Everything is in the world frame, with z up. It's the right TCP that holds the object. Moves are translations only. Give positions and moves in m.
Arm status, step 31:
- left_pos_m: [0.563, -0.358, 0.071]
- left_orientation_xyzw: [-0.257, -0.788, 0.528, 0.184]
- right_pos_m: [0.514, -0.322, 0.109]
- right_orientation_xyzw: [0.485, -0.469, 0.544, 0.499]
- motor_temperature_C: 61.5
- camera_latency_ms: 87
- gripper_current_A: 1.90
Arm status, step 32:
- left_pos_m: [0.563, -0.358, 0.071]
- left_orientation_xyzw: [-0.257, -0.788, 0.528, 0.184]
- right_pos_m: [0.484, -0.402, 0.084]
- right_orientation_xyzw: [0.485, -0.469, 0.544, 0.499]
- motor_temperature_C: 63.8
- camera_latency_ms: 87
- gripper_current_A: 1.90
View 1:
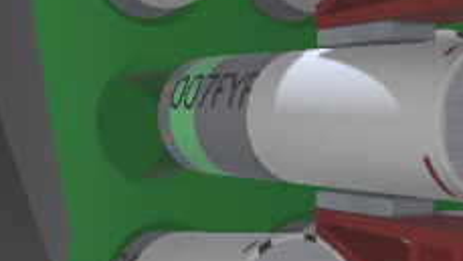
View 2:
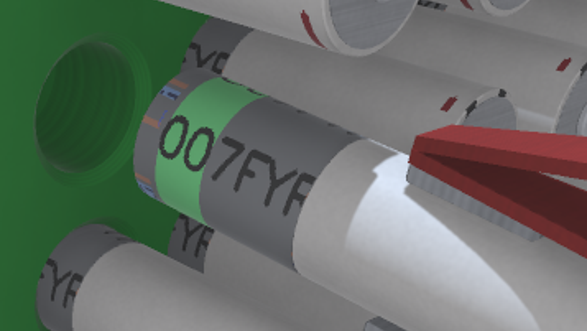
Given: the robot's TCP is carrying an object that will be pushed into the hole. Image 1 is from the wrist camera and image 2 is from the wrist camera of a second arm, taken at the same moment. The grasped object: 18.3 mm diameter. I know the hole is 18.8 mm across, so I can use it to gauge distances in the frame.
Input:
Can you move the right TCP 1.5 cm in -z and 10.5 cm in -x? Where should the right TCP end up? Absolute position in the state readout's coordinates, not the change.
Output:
[0.379, -0.402, 0.069]
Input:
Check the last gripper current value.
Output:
1.90 A
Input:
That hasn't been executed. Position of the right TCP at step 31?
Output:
[0.514, -0.322, 0.109]
